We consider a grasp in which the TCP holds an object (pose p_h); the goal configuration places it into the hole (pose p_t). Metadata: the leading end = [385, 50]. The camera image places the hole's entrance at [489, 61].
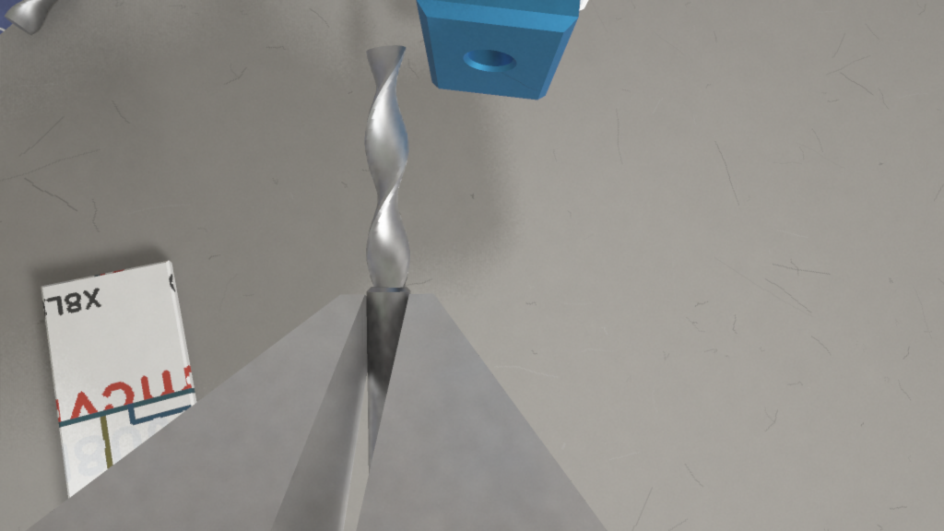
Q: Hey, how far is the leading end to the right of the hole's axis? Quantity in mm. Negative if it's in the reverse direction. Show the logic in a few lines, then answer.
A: Leading end at [385, 50], hole at [489, 61]
Gap along the axis ≈ 0.5 mm
Pushed straight in, it lands at [386, 47]
Its miss has a component of 104.8 px to the left
Scale that way ≈ 6.2 px/mm
Offset = 104.8 / 6.2 = 16.9 mm
Answer: -16.9
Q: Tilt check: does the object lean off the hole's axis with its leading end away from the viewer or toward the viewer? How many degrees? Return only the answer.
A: 1° toward
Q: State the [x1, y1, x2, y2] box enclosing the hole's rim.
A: [467, 51, 512, 70]
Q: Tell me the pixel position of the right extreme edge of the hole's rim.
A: [512, 64]
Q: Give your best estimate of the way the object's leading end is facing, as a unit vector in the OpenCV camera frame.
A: [-0.01, -1.00, -0.01]
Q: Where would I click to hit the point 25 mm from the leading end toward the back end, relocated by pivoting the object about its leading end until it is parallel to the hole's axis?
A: [367, 203]
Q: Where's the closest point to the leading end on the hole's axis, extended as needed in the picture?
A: [489, 64]
